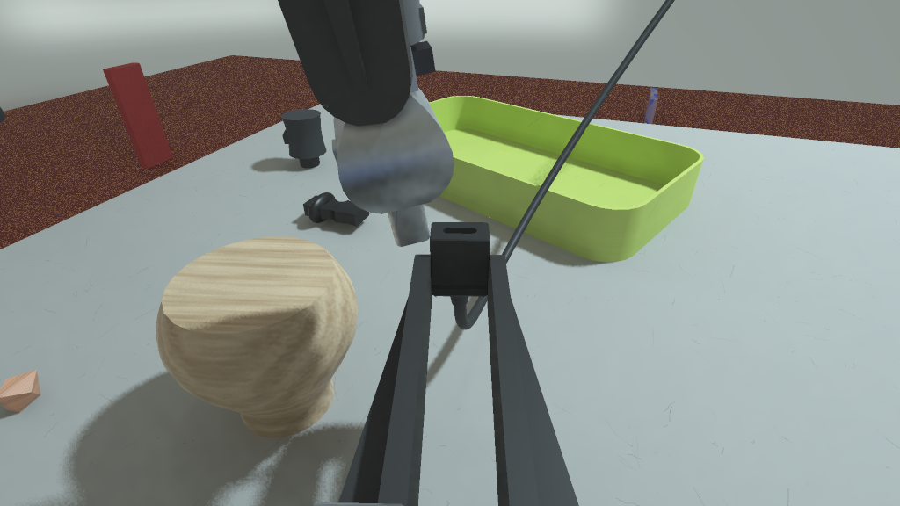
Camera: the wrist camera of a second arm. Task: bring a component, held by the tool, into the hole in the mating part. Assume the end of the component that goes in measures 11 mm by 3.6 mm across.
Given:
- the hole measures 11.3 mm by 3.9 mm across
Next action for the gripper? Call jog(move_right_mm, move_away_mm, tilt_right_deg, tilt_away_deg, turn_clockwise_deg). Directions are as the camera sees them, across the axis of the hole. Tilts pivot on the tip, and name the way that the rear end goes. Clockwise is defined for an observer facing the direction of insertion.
jog(15.0, 8.5, 7, 9, 14)

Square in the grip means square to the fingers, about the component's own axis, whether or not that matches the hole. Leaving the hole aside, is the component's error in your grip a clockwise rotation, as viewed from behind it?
No

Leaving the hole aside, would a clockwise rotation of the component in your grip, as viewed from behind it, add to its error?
No

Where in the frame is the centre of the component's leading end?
(413, 240)

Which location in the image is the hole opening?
(459, 230)

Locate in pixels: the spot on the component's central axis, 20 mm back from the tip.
(400, 186)

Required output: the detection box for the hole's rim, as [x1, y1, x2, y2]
[443, 227, 476, 233]

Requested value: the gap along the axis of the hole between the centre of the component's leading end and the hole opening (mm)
2

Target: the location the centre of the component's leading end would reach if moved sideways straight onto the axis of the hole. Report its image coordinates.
(459, 226)

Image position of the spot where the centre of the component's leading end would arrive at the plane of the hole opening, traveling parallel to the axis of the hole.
(413, 244)

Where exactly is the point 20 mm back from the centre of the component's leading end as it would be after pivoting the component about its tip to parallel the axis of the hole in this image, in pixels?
(409, 180)
